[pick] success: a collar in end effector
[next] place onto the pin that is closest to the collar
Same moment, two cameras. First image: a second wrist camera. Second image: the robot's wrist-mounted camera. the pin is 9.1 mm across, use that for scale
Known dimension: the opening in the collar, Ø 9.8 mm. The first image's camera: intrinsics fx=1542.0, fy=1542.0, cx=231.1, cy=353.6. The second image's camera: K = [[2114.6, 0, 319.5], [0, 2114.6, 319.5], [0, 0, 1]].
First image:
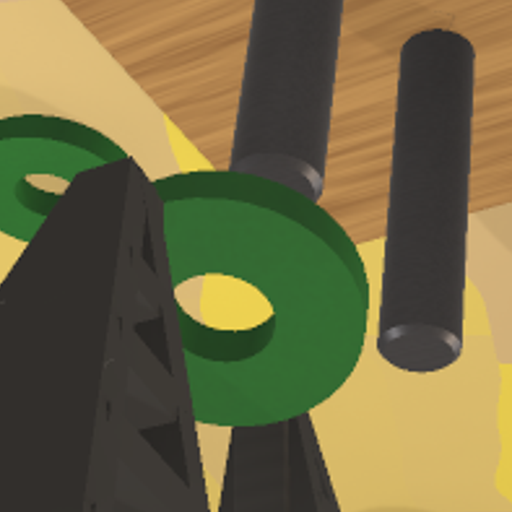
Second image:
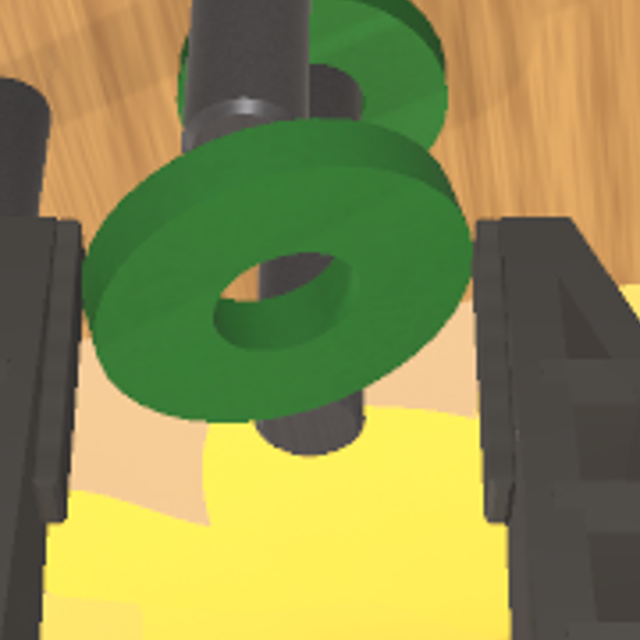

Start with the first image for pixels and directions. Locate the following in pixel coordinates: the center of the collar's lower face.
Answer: [226, 288]
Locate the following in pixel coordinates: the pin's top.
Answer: [274, 190]
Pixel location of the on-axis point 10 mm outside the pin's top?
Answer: [262, 276]
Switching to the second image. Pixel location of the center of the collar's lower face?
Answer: [269, 252]
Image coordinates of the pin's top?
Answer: [244, 154]
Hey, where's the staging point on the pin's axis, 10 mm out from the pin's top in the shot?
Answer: [240, 253]
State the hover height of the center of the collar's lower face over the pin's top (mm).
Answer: 12.3
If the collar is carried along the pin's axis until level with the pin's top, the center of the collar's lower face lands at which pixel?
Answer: [272, 128]
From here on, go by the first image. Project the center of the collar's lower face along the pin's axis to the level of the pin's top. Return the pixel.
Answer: [242, 181]
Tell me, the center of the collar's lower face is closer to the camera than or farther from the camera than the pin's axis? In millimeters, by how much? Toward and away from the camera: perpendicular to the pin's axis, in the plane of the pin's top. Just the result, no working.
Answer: 0.7 mm closer
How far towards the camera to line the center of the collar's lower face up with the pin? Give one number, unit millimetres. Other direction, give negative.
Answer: -0.7
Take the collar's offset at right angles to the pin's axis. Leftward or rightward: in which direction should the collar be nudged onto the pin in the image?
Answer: Rightward
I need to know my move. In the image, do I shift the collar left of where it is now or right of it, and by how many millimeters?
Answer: Right of it, 3.1 mm
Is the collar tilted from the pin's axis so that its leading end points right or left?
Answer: Right
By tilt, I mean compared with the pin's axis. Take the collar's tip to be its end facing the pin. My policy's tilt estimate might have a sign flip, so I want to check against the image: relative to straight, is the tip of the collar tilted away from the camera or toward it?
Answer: The tip is tilted away from the camera.
